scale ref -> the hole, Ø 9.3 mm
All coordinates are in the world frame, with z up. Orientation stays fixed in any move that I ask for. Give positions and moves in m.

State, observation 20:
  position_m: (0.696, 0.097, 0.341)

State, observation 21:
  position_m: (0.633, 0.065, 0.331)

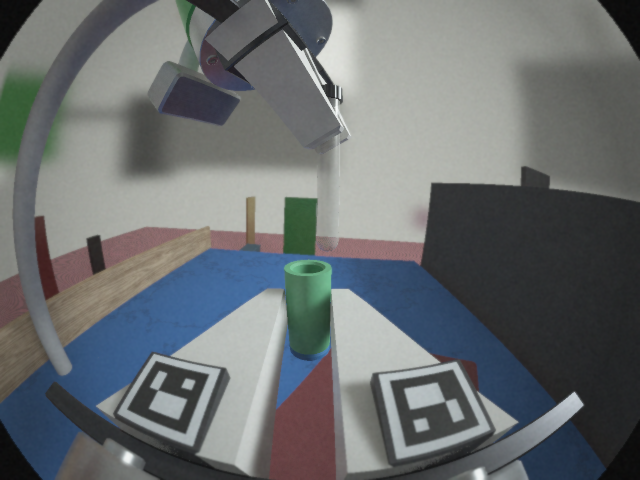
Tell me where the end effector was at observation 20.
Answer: (0.696, 0.097, 0.341)
